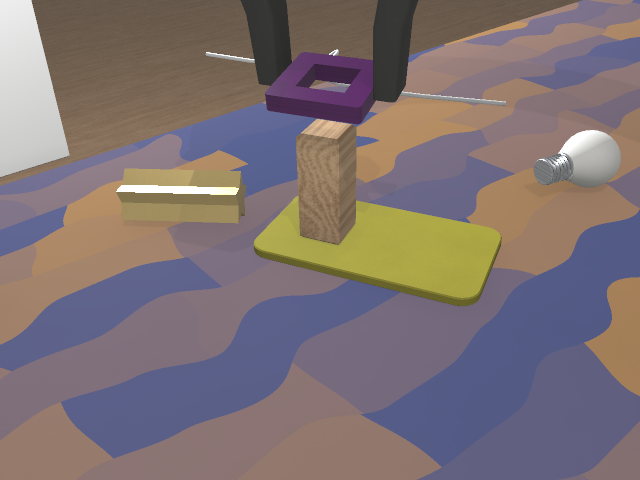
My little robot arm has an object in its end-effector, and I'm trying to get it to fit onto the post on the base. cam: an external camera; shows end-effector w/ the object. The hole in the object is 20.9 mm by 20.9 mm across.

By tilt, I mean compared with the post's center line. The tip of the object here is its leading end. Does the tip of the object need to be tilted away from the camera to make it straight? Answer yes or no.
no
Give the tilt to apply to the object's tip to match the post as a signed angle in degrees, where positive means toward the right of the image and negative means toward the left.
-2°
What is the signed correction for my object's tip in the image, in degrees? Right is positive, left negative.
-2°
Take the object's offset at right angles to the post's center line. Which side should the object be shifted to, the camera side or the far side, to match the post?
The camera side, 4 mm.
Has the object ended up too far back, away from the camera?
Yes
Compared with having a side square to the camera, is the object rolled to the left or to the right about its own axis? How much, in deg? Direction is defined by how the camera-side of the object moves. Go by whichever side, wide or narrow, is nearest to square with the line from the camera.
left, 22°
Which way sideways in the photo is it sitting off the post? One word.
right
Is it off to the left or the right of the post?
right
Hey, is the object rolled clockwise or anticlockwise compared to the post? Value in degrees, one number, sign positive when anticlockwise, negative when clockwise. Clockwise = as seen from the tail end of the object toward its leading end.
3
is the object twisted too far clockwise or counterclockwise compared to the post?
counterclockwise
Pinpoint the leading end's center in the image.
[329, 94]
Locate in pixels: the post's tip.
[326, 128]
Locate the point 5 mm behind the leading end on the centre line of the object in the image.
[329, 83]
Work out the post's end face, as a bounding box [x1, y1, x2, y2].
[300, 118, 351, 139]
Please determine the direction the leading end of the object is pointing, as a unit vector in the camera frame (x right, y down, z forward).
[0.05, 0.76, 0.64]
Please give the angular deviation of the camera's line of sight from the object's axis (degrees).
62°
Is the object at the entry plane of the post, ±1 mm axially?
no
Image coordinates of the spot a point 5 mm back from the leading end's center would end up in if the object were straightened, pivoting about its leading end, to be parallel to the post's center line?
[329, 82]
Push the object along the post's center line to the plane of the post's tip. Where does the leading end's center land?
[330, 125]
